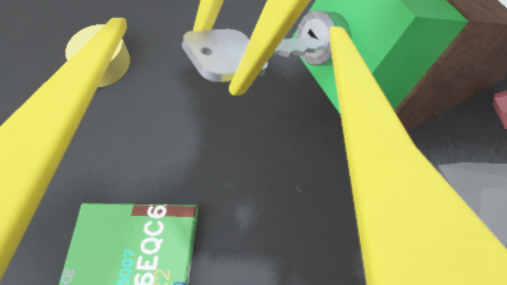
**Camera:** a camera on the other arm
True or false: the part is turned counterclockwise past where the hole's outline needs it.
True

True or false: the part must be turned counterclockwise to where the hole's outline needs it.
False

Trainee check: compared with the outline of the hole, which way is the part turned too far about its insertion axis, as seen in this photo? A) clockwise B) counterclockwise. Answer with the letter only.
B

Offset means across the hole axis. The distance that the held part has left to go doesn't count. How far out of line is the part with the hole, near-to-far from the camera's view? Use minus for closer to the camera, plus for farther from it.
-5.6 mm

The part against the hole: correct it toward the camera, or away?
away

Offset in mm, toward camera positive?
5.6 mm

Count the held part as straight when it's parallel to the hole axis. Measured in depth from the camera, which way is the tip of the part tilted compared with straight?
Toward the camera

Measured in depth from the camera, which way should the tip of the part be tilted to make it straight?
Away from the camera

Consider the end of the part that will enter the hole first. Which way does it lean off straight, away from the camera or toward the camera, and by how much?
Toward the camera, 5°

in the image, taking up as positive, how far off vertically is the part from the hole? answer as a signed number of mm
-2.5 mm

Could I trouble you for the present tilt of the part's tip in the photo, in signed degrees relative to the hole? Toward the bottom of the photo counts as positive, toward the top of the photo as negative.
-5°

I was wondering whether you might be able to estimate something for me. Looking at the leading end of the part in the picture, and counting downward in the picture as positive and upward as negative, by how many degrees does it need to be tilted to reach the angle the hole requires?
+5°

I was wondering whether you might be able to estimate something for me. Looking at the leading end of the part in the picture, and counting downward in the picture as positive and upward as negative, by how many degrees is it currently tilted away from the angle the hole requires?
-5°
